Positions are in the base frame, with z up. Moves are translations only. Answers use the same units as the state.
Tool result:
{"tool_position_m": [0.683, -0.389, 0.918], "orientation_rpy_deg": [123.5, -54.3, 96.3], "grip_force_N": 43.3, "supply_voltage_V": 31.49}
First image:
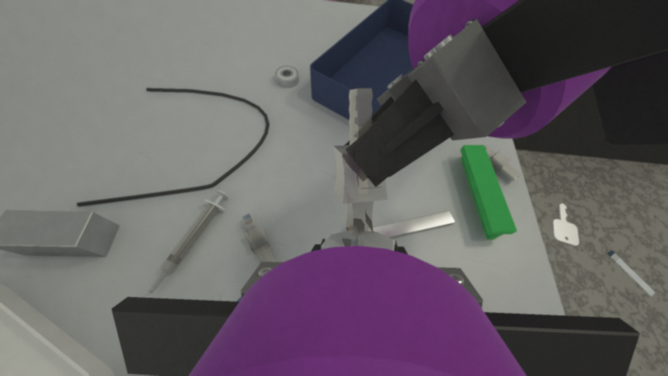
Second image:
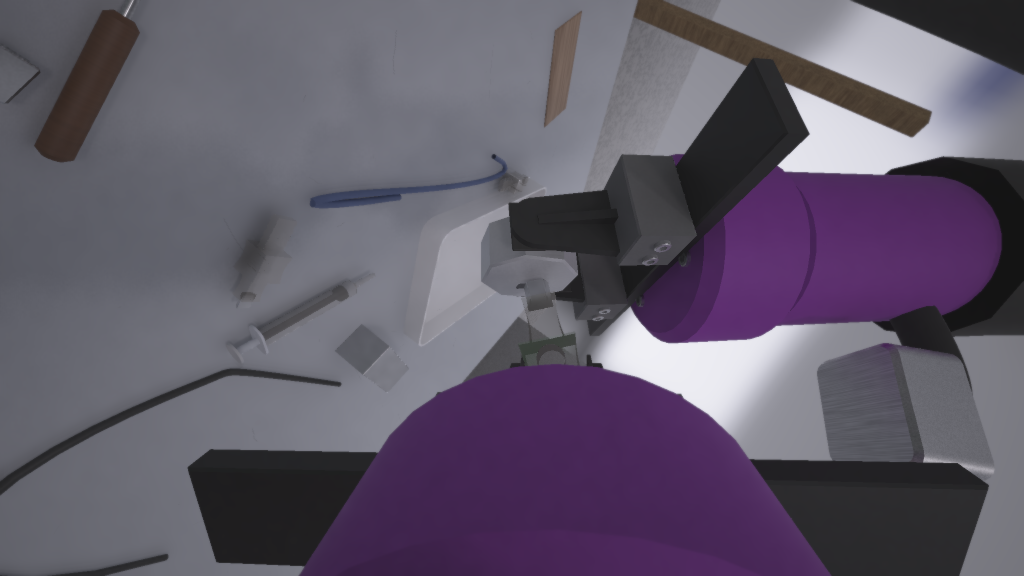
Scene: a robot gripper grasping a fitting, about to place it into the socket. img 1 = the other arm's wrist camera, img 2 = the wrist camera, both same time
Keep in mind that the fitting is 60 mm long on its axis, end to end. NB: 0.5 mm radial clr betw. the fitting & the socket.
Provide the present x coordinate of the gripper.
0.683

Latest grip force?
43.3 N
